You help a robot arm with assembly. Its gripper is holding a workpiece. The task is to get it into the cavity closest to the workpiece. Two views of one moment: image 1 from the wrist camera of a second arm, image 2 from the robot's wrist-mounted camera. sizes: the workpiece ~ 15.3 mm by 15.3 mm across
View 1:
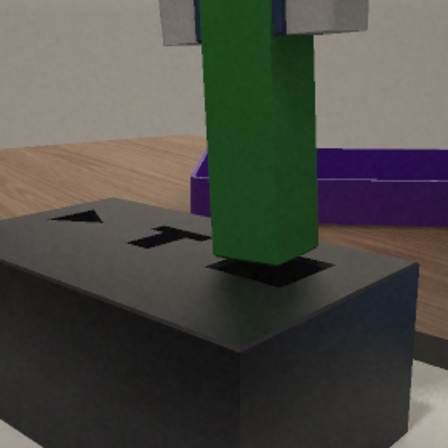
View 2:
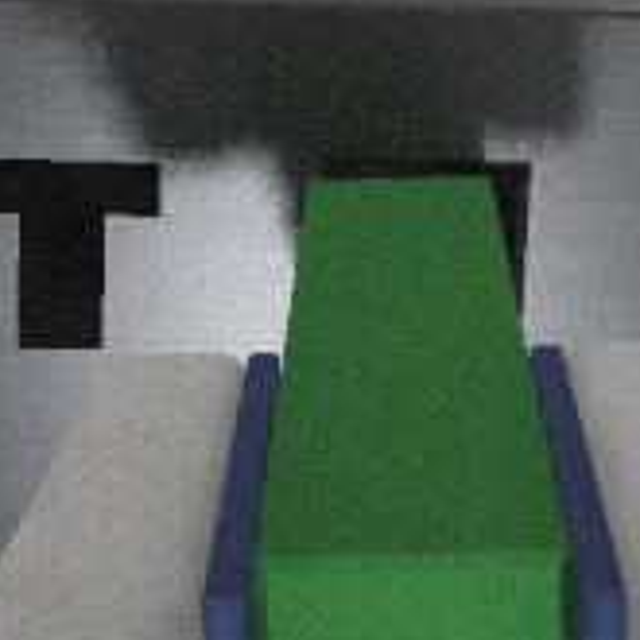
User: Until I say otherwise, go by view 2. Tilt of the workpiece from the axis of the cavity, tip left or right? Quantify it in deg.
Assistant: 3° right
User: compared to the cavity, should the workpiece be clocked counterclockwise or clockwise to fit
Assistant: clockwise
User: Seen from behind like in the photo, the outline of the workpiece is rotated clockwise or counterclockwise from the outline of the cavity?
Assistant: counterclockwise
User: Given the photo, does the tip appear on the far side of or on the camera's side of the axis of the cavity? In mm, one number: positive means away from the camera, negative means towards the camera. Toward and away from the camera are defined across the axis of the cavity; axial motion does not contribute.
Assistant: -1.1
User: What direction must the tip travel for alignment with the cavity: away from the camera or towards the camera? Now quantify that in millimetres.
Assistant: 1.1 mm away
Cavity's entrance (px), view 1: [270, 265]
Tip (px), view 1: [266, 253]
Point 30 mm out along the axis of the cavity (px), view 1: [273, 115]
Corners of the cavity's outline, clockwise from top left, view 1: [210, 266], [262, 248], [330, 264], [279, 285]
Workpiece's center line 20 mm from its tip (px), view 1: [262, 154]
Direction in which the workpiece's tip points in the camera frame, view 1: [0.06, 0.98, 0.20]
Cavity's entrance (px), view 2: [417, 264]
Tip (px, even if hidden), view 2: [401, 263]
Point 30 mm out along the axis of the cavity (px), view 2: [450, 395]
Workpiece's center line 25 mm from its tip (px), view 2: [405, 375]
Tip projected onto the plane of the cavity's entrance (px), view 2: [399, 255]
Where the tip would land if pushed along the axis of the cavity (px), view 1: [266, 263]
